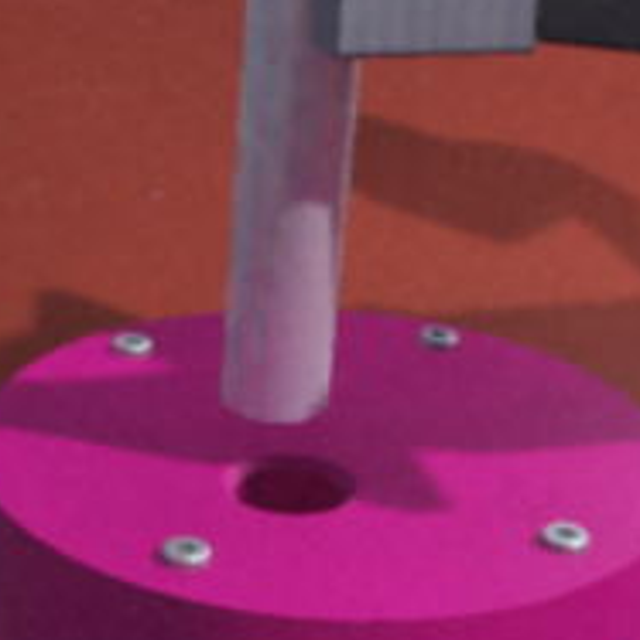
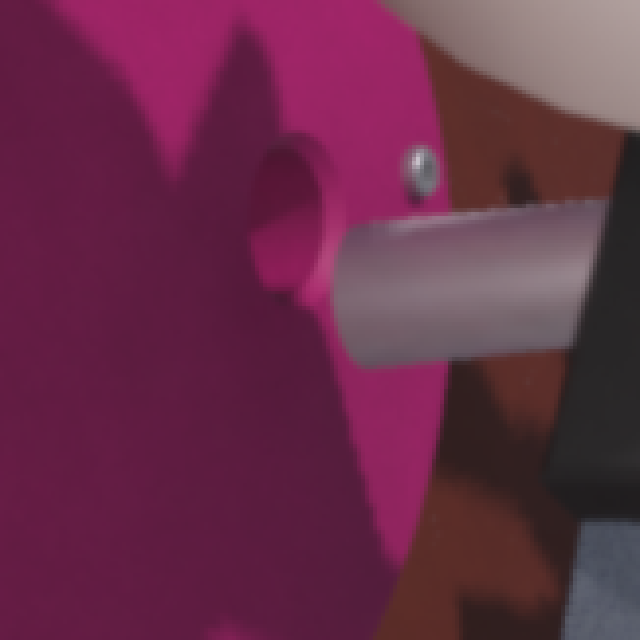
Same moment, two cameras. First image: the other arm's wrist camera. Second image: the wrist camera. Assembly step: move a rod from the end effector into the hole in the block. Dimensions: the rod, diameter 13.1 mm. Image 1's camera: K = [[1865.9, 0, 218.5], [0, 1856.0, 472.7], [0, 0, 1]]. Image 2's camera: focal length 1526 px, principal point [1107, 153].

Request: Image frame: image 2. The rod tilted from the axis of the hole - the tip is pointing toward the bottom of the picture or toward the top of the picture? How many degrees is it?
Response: 4° down
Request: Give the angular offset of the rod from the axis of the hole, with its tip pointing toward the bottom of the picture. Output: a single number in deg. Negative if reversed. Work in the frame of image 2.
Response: 4
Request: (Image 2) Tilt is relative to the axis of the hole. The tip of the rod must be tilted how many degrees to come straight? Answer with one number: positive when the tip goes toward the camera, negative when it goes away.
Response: -3°
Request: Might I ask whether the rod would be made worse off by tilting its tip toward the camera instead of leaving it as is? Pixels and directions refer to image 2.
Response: Yes
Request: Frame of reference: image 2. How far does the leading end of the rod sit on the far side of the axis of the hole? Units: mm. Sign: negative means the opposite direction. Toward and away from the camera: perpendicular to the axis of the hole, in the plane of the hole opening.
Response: -4
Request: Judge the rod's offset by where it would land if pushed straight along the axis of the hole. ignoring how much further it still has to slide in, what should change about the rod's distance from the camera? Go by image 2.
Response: make it farther
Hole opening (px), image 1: [290, 483]
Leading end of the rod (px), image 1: [274, 396]
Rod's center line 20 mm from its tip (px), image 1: [286, 249]
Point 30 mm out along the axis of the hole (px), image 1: [303, 252]
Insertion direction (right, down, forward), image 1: [-0.04, 0.89, 0.45]
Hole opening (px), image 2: [300, 220]
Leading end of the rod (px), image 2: [366, 296]
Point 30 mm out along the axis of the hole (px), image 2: [620, 212]
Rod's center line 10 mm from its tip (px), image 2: [477, 284]
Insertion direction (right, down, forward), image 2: [-1.00, 0.03, 0.01]
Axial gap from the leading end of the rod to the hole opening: 8 mm
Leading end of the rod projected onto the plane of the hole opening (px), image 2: [276, 298]
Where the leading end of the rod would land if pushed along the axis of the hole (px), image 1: [271, 454]
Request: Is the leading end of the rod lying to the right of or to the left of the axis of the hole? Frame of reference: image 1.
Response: Left
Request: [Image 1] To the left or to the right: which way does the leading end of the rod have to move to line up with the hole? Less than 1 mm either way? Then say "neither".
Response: Right
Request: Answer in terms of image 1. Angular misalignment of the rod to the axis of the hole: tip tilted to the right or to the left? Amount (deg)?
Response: 1° left
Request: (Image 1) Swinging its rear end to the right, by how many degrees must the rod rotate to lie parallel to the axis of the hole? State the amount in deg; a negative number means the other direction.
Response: -1
